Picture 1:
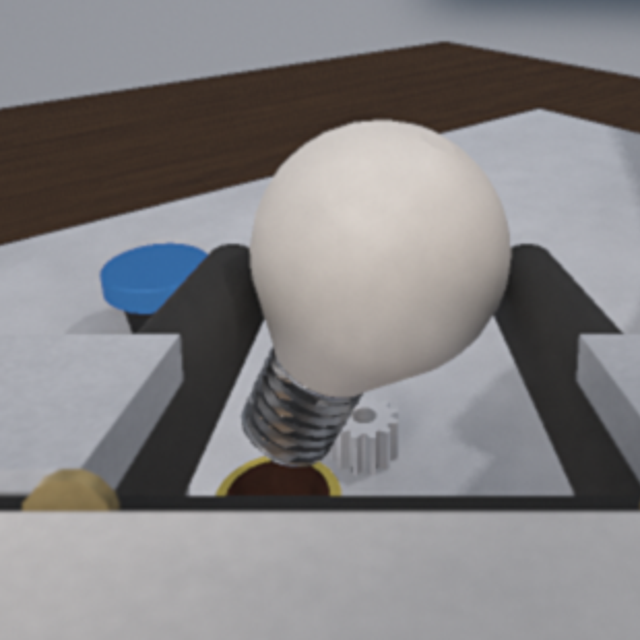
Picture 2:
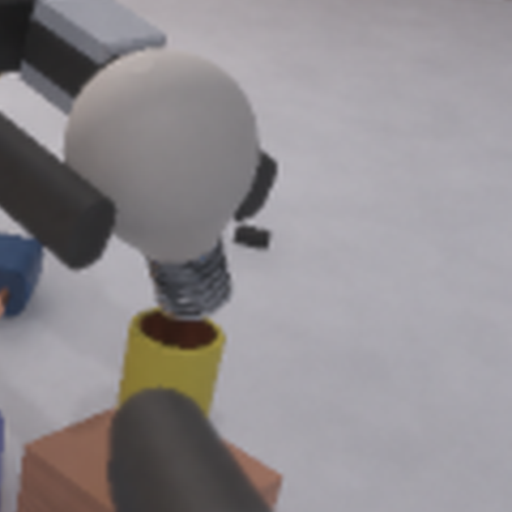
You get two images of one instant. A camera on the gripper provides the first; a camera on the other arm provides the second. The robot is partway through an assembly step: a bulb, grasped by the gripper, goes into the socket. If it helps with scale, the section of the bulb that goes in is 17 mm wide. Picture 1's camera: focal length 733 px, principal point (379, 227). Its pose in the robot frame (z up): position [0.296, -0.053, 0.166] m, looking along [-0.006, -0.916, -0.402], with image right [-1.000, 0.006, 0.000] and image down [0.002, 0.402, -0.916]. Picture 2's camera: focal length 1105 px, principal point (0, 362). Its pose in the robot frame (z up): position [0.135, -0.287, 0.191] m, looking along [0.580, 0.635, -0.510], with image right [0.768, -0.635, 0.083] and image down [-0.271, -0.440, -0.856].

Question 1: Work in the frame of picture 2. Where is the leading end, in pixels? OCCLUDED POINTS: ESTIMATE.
(195, 296)
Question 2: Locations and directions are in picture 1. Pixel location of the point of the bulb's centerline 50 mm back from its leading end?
(412, 189)
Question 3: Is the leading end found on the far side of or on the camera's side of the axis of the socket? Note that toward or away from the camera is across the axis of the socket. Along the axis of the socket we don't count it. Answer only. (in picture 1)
far side
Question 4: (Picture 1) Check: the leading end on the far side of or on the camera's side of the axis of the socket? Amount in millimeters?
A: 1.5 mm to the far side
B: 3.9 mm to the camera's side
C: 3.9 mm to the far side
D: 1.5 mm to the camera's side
C
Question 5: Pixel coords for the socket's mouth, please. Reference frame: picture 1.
(277, 495)
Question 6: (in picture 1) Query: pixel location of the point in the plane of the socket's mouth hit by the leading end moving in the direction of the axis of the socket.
(289, 478)
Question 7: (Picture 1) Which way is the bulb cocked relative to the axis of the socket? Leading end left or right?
left
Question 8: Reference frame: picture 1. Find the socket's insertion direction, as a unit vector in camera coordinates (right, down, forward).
[0.00, 0.92, 0.40]
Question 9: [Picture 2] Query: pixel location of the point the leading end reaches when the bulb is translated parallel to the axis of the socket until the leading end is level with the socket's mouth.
(186, 338)
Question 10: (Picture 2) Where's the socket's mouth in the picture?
(177, 329)
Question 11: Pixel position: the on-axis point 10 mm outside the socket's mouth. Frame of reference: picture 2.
(185, 290)
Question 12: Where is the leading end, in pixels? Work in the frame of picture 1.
(286, 429)
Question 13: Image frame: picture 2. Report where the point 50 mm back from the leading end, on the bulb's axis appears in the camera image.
(148, 101)
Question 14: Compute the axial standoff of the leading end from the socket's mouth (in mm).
10.7 mm
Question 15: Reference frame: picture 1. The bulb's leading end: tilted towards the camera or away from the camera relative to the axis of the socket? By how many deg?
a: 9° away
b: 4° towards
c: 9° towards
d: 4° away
a
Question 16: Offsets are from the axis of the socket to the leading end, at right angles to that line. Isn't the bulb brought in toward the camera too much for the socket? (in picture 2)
Yes
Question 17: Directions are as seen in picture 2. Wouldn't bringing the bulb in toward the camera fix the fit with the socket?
No
